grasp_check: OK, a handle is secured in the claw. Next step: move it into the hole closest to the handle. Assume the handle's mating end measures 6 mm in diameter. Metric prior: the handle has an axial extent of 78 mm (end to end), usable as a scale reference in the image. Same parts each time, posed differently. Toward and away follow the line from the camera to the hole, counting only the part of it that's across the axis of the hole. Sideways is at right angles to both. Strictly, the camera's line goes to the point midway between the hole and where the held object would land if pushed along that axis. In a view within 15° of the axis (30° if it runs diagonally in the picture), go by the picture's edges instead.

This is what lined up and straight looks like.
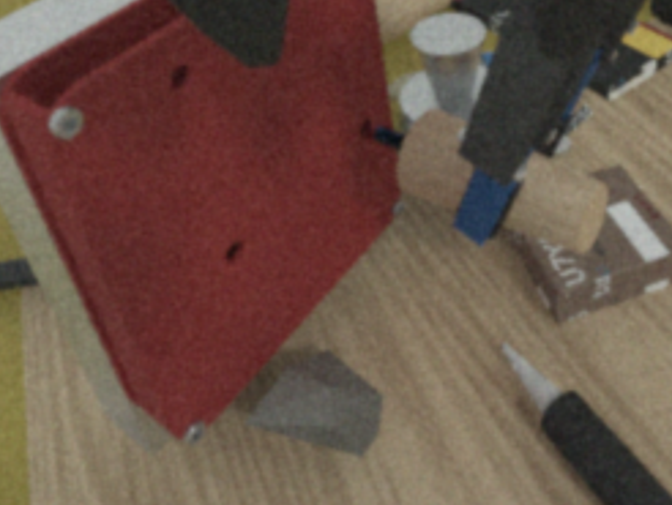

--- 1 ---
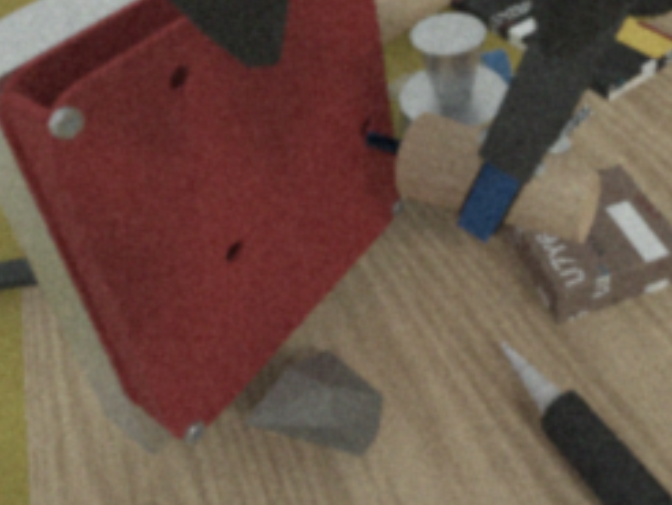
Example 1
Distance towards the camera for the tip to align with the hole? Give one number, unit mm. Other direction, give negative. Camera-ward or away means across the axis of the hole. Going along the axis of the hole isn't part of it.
+2.2
